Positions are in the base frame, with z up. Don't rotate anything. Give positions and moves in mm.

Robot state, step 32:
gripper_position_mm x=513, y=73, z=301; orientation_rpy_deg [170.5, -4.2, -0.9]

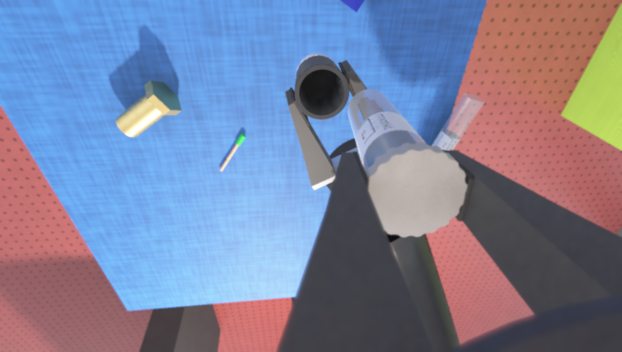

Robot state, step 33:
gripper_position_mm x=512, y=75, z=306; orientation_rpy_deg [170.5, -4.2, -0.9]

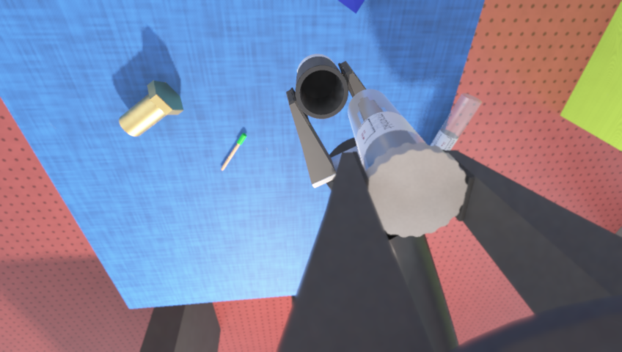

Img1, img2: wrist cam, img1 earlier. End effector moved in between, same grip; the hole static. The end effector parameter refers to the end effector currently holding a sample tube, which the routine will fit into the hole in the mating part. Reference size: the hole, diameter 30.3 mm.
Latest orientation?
[170.5, -4.2, -0.9]
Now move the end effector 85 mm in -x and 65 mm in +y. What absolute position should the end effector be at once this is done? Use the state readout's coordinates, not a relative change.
x=427, y=140, z=306
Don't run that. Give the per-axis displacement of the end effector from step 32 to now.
x=-1, y=2, z=5
